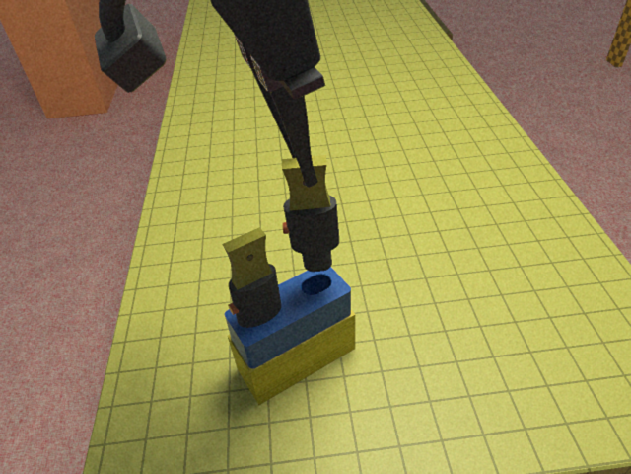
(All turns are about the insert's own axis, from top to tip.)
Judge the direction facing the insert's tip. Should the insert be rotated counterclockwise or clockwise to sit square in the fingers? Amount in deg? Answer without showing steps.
Clockwise, 21°

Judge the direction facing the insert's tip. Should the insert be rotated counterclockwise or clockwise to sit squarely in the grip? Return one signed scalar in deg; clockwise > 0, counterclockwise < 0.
21

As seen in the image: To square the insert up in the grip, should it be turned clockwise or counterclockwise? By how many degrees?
Counterclockwise, 21°

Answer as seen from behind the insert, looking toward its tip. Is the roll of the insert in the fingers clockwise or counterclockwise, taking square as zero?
Clockwise
